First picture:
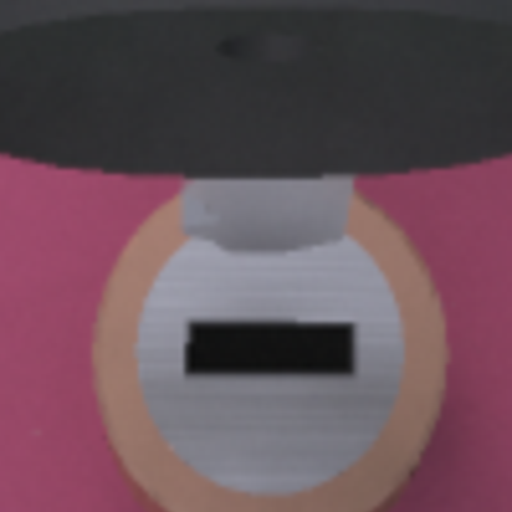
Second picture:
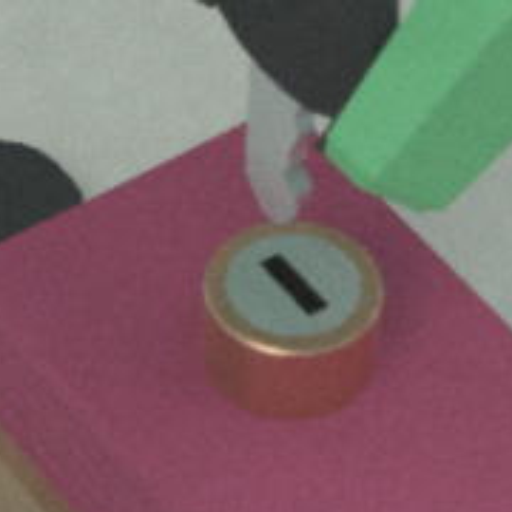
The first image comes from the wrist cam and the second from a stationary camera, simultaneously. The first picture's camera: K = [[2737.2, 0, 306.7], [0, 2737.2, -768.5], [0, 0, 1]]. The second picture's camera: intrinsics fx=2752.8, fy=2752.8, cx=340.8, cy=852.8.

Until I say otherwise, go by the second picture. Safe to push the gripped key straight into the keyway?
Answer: No. Shift the gripped key 2 mm right and 3 mm farther from the camera. Then guide it straight in.
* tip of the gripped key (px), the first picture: [255, 230]
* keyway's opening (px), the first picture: [270, 348]
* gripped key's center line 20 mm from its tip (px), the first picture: [260, 137]
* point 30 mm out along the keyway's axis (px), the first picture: [279, 235]
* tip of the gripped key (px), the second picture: [278, 213]
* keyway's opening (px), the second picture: [293, 284]
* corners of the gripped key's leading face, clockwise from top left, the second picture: [262, 210], [279, 201], [295, 216], [277, 226]
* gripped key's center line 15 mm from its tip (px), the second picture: [284, 106]
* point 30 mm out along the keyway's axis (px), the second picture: [307, 77]
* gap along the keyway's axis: 14 mm
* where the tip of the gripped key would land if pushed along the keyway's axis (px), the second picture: [273, 304]
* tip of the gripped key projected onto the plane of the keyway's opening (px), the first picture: [253, 282]
